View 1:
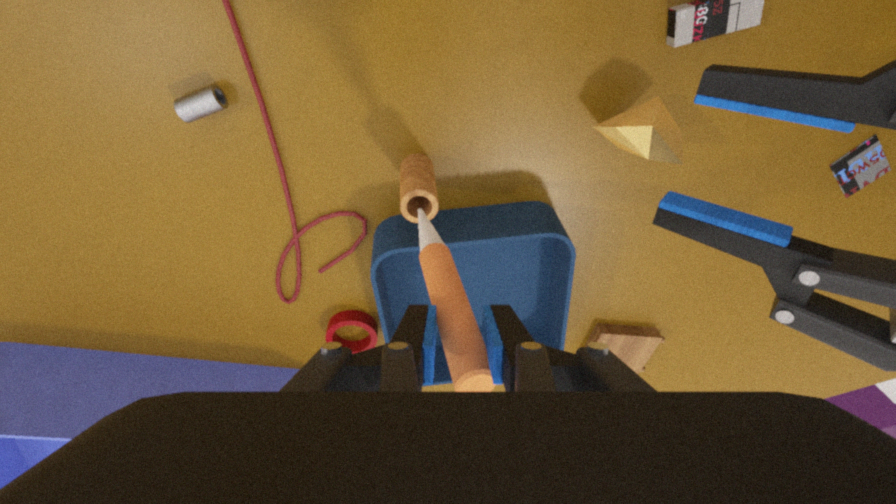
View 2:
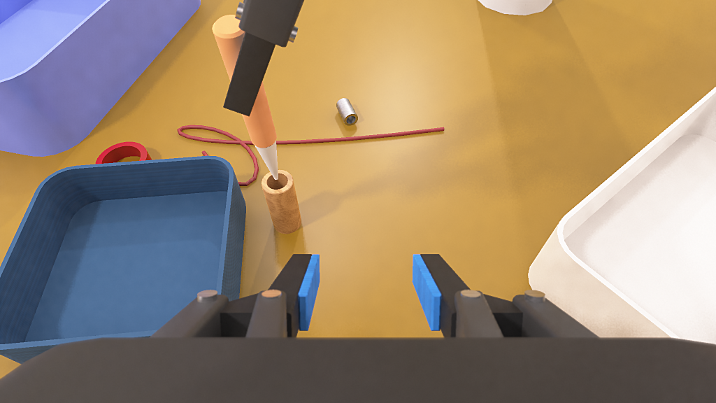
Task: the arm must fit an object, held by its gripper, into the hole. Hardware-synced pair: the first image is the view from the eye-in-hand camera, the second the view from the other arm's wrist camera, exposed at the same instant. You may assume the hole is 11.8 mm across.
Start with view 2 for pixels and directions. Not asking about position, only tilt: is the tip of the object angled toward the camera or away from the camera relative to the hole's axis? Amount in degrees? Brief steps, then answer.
Tip at (276, 178)
50 mm back along its center line: (257, 116)
If it were straight, that would be at (258, 106)
The difference has a component of 9.1 px toward the camera
At about 1.46 px/mm, that's 9.1 / 1.46 = 6.2 mm
Its tail end leans asin(6.2 / 50) = 7° that way, so its tip points away from the camera
Answer: Away, 7°
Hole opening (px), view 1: (419, 207)
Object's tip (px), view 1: (420, 210)
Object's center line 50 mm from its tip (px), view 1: (442, 279)
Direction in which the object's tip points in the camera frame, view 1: [-0.21, -0.57, 0.79]
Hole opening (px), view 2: (277, 181)
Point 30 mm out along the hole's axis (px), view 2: (267, 142)
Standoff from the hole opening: 2.9 mm
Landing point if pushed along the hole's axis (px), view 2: (277, 181)
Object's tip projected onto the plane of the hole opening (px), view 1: (419, 207)
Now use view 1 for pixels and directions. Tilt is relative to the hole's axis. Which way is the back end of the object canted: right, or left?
It's canted right.
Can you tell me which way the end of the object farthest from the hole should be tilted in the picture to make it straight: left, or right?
Left
